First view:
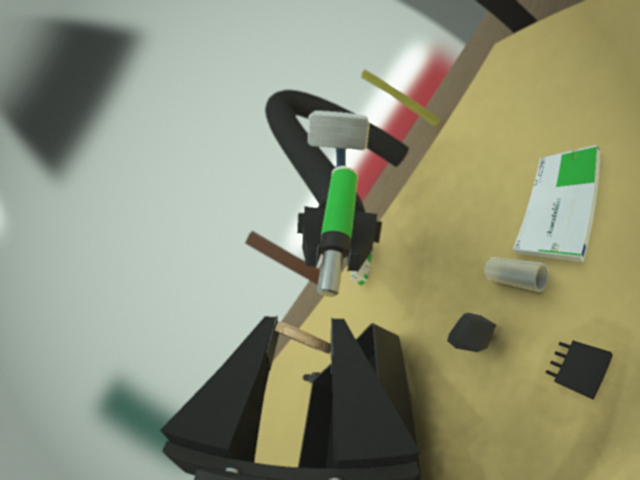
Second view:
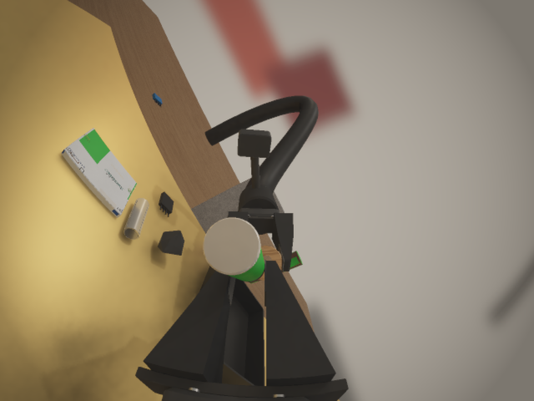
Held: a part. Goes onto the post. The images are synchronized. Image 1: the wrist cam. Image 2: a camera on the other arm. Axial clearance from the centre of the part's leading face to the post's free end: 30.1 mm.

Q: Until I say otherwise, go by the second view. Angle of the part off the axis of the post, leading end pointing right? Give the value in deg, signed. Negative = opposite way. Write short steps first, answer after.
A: Leading end at x=264, y=262
10 mm back along its center line: x=267, y=263
If it were straight, that would be at x=264, y=263
The difference has a component of 2.3 px right
At about 0.94 px/mm, that's 2.3 / 0.94 = 2.4 mm
Its rear end leans asin(2.4 / 10) = 14° that way, so its leading end points left
So: -14
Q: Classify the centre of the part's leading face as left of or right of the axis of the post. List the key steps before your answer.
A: Leading end at x=264, y=262, post at x=253, y=270
Gap along the axis ≈ 30.1 mm
Pushed straight on, it lands at x=263, y=258
Its miss has a component of 10.3 px right
Scale that way ≈ 1.14 px/mm
Offset = 10.3 / 1.14 = 9.0 mm
So: Right
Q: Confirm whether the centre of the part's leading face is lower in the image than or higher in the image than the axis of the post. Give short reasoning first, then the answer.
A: Leading end at x=264, y=262, post at x=253, y=270
Gap along the axis ≈ 30.1 mm
Pushed straight on, it lands at x=263, y=258
Its miss has a component of 12.7 px up in the image
Scale that way ≈ 1.12 px/mm
Offset = 12.7 / 1.12 = 11.3 mm
So: Higher
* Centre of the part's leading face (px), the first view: x=305, y=334
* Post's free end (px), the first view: x=327, y=294
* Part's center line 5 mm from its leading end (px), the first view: x=302, y=341
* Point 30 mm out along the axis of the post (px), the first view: x=320, y=337
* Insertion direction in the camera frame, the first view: [0.15, -0.88, 0.45]
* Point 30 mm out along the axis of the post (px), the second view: x=255, y=273
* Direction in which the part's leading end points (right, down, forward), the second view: [-0.25, -0.39, -0.89]
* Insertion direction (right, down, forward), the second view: [0.00, -0.41, -0.91]
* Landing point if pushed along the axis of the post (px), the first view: x=313, y=287
